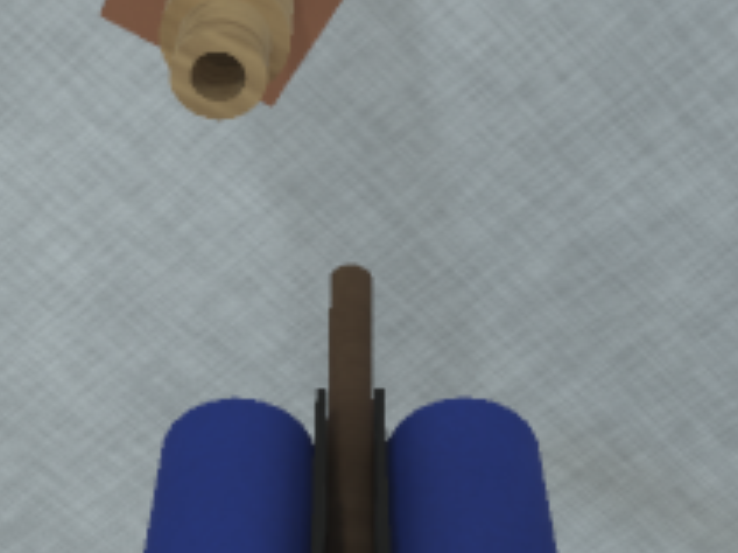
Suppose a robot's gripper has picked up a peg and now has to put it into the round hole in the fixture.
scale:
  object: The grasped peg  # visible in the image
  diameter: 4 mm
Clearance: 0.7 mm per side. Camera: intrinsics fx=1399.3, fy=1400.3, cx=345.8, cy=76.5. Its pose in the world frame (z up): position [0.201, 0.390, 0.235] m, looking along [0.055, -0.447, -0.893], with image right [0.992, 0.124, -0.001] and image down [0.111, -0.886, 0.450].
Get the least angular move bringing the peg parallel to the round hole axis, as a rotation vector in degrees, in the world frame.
[-16, -2, 0]
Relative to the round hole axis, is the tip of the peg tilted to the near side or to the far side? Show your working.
If it were straight, the peg would be seen about 35° from end-on
It's seen about 51° from end-on
Its back end leans 51 - 35 = 16° to the far side, so its tip points to the near side
So: Near side
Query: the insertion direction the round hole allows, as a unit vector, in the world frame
[0.00, 0.00, -1.00]
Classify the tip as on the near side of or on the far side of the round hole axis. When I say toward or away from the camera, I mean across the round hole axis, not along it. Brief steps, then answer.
Tip at (351, 276), round hole at (218, 76)
Gap along the axis ≈ 10.9 mm
Pushed straight in, it lands at (350, 215)
Its miss has a component of 127.7 px to the far side
Scale that way ≈ 8.63 px/mm
Offset = 127.7 / 8.63 = 14.8 mm
So: Far side
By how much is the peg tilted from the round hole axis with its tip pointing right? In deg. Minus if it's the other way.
-1
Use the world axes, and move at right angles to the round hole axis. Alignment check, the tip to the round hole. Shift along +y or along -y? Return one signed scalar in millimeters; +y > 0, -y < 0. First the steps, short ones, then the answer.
Move right ≈ -14.4 mm, along [1.00, 0.04, 0.00]
Move to the far side ≈ -14.8 mm, along [0.04, -1.00, 0.00]
y: -14.4 × 0.04 + -14.8 × -1.0 = 14.2 mm
So: 14.2
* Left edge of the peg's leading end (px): (330, 275)
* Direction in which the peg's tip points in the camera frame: [0.00, -0.68, 0.73]
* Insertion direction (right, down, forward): [0.00, -0.45, 0.89]
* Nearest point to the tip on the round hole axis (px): (208, 130)
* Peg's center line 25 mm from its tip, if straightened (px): (351, 456)
